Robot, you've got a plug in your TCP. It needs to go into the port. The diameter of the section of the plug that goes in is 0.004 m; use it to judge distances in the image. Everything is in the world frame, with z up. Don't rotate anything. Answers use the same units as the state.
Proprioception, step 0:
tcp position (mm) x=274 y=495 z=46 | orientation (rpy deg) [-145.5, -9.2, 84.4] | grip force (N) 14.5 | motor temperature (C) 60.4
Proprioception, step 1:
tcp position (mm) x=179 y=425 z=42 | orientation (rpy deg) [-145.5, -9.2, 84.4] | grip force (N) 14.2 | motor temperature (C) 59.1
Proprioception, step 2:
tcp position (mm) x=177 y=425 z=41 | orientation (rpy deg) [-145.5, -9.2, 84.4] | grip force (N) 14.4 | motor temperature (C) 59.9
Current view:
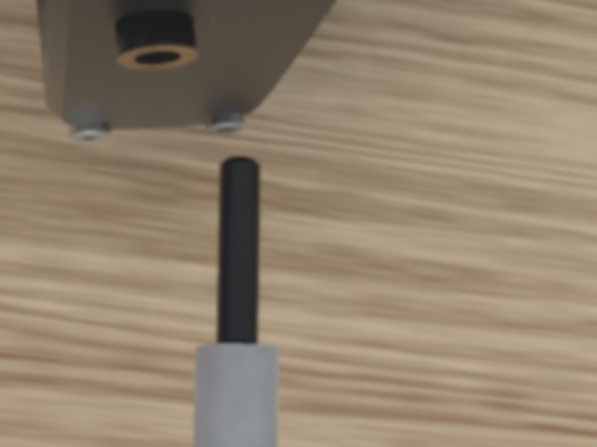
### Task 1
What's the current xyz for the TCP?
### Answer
x=177 y=425 z=41
